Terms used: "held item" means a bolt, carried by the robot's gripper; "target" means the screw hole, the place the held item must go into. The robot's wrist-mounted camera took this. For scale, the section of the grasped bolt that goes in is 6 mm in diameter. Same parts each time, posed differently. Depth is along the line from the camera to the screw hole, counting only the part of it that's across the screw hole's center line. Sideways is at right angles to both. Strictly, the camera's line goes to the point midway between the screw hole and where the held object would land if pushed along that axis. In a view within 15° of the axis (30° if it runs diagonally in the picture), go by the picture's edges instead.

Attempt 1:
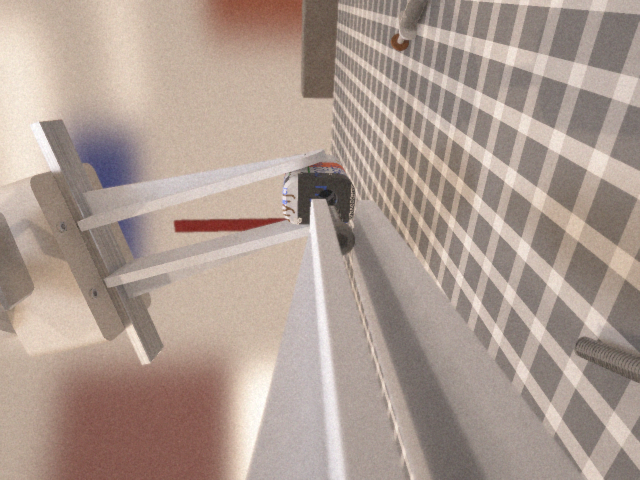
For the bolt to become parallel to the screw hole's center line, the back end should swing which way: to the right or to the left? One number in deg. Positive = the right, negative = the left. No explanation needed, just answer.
0
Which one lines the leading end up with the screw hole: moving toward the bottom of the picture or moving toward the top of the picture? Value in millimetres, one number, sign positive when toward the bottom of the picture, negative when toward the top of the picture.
0
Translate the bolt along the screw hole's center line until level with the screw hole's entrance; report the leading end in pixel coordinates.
(327, 198)
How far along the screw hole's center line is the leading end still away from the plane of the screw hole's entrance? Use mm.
Hard to tell when looking along the axis: probably 9 to 28 mm. A side view would help.

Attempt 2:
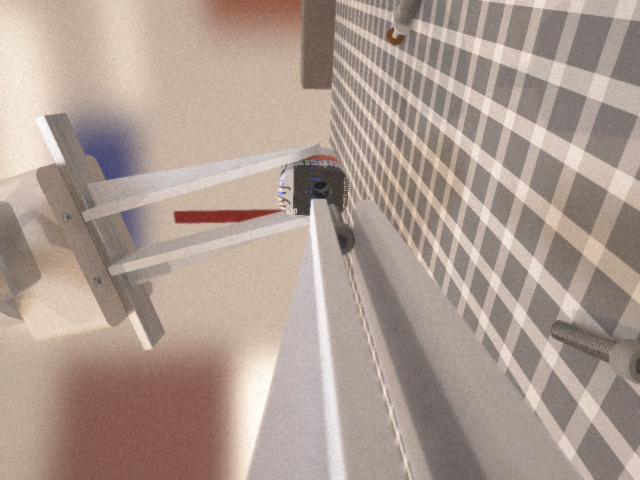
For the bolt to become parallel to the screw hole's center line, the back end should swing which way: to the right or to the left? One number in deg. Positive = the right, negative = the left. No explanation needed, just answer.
0
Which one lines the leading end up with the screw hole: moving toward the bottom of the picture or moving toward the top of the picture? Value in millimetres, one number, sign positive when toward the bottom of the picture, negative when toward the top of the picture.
0
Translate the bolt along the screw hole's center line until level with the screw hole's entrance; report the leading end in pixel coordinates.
(326, 191)
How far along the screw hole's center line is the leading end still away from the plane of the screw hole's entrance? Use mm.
Hard to tell when looking along the axis: probably 17 to 37 mm. A side view would help.

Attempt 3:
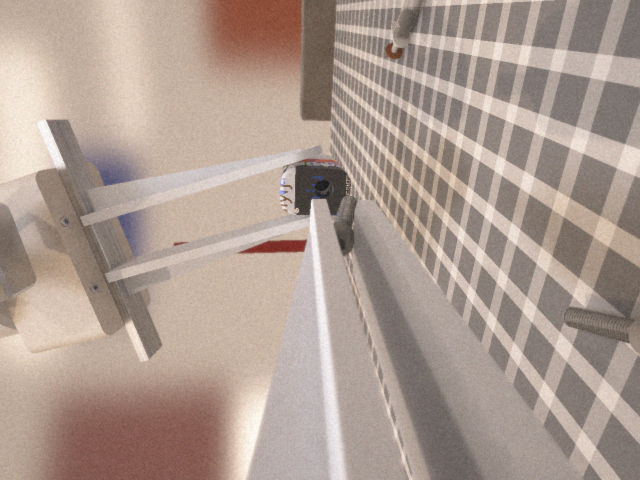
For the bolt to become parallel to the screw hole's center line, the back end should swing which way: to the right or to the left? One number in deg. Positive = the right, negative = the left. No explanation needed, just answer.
+13
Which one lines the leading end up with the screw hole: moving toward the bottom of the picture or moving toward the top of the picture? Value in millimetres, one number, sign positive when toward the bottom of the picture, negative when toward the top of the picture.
0
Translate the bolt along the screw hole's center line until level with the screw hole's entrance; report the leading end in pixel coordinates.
(341, 189)
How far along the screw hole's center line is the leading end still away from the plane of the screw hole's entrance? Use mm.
Hard to tell when looking along the axis: probably 16 to 36 mm. A side view would help.

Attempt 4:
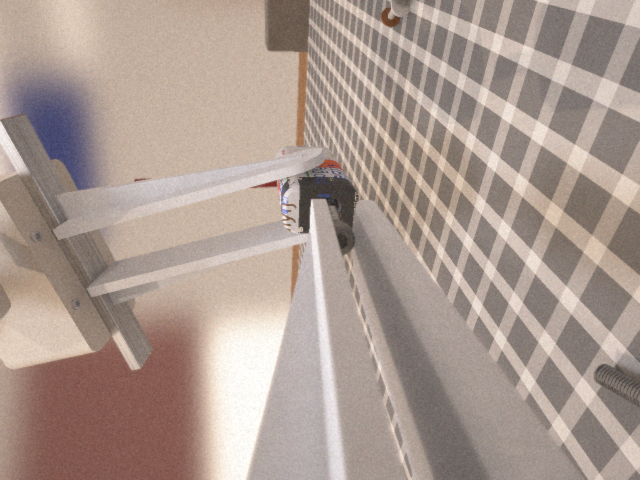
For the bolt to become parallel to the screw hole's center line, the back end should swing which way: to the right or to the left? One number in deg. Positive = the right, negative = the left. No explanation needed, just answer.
+2
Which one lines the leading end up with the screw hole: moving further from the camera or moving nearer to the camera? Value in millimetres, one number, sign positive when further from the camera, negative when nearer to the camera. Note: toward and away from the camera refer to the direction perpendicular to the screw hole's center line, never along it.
+2
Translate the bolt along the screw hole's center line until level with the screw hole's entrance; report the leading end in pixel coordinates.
(327, 203)
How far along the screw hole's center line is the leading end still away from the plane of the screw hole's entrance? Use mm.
10 mm
